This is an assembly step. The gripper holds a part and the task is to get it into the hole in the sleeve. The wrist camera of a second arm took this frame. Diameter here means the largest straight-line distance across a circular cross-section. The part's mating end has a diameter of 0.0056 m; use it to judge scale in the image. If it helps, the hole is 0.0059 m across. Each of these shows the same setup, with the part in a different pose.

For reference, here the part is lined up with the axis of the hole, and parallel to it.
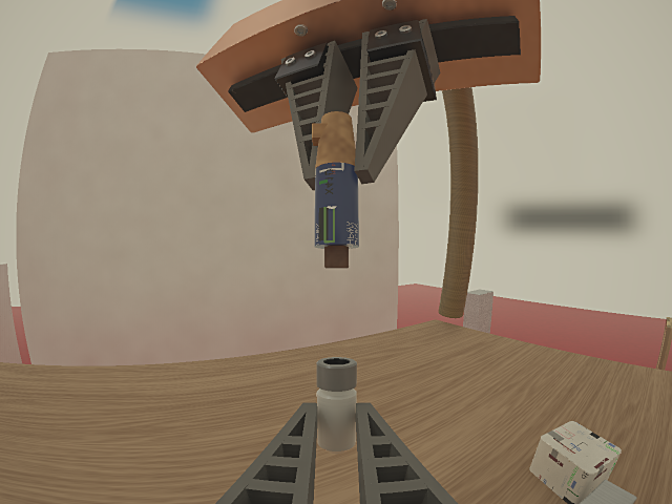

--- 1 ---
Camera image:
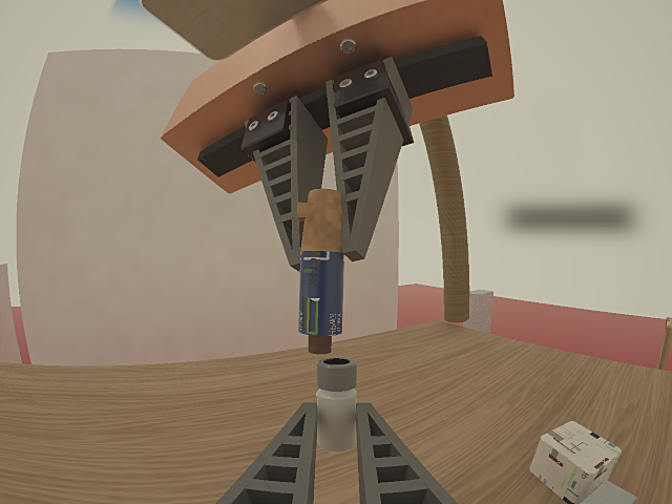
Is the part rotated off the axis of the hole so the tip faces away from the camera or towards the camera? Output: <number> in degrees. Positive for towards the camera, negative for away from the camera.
-1.0

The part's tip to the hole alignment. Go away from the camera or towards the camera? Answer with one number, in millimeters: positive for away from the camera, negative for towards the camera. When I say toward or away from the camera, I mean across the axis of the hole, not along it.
-2

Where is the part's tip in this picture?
(319, 351)

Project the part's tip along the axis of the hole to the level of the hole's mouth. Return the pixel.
(319, 359)

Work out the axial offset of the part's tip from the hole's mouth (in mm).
2 mm

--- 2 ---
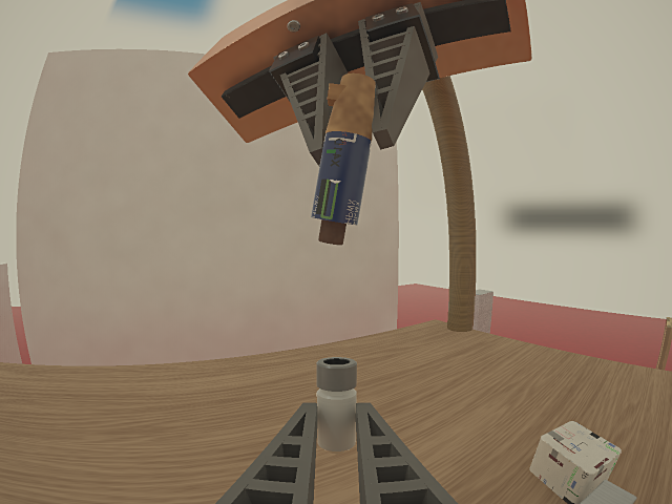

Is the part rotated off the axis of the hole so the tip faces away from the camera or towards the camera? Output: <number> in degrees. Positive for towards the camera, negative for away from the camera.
-13.1

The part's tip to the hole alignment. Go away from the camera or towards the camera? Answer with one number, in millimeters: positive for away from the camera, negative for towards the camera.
3

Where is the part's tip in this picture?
(330, 242)

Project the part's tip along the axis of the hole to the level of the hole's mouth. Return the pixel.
(330, 365)

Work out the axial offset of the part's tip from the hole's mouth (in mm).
27 mm

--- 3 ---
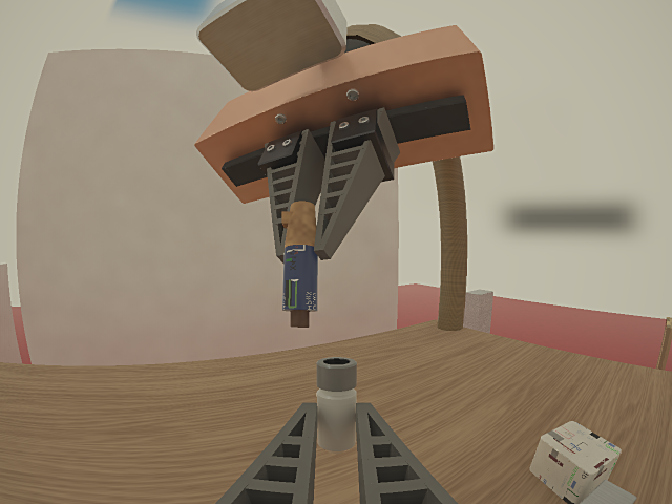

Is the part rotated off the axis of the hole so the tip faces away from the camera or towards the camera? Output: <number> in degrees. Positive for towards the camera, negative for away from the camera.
10.4

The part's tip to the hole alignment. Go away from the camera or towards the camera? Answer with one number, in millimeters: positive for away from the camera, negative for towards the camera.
-19

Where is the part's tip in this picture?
(299, 327)

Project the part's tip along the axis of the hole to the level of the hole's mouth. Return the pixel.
(300, 344)

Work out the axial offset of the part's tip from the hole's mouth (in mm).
5 mm

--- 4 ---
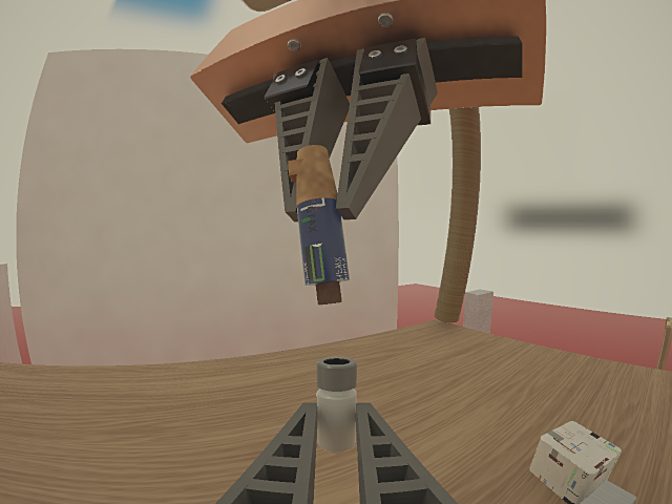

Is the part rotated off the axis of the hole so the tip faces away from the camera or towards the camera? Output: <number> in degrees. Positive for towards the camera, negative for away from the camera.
3.4

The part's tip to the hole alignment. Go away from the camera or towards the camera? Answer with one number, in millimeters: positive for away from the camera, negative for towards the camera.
0

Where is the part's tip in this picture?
(330, 303)

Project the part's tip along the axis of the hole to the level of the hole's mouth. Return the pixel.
(330, 361)

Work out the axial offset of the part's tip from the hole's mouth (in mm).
14 mm

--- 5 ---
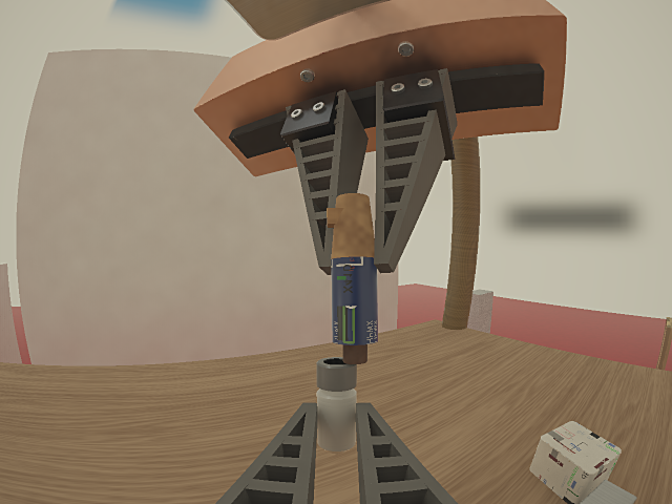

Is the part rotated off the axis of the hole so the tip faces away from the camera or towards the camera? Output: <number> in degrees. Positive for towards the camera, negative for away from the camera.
1.9

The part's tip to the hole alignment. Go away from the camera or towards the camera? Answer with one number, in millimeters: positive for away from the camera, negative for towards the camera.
1

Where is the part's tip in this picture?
(355, 361)

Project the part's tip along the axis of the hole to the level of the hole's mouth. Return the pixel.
(355, 362)

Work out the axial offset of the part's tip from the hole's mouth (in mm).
0 mm
